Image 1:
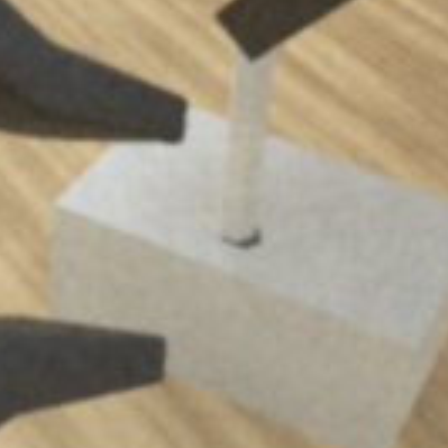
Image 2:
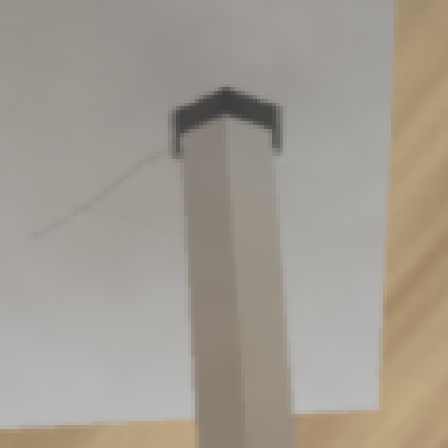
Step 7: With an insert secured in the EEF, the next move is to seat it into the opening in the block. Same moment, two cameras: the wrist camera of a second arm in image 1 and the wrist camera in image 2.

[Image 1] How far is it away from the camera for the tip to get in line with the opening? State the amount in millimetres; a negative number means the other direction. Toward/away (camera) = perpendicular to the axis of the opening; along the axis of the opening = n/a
-1
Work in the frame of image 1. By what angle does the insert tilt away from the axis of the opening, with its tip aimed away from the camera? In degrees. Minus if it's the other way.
-1
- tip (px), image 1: (235, 229)
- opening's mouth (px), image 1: (242, 233)
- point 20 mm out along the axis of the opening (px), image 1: (255, 154)
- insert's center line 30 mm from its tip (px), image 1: (249, 105)
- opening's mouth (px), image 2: (227, 132)
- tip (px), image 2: (226, 150)
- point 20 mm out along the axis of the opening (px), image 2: (240, 336)
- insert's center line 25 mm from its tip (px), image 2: (244, 415)
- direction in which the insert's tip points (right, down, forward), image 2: [-0.07, -0.87, 0.49]
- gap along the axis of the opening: 0 mm
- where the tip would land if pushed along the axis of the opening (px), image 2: (226, 147)
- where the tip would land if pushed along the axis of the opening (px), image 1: (235, 230)
